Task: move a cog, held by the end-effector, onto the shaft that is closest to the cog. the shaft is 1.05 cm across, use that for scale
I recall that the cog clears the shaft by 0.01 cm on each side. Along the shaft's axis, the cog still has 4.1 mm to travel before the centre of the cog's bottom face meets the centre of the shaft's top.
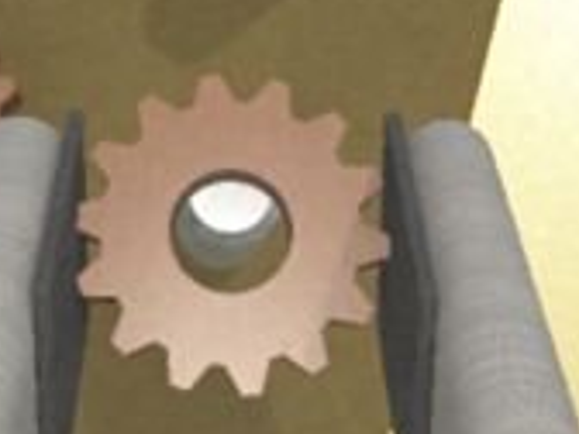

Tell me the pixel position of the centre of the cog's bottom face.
(230, 241)

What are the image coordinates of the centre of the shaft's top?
(230, 189)

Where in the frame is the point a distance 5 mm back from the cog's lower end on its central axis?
(230, 236)

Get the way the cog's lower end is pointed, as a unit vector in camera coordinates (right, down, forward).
[0.02, 0.24, 0.97]

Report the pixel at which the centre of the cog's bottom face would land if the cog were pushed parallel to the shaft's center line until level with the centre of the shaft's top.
(229, 244)

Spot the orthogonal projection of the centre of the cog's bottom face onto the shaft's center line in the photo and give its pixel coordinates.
(231, 184)

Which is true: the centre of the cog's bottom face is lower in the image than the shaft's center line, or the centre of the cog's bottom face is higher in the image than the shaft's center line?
lower

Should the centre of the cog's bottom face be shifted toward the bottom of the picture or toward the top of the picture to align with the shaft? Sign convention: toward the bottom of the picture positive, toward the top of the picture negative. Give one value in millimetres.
-5

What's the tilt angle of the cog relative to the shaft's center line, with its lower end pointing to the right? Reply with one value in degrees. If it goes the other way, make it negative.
+1

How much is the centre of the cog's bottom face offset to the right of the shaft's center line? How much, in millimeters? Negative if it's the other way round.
0
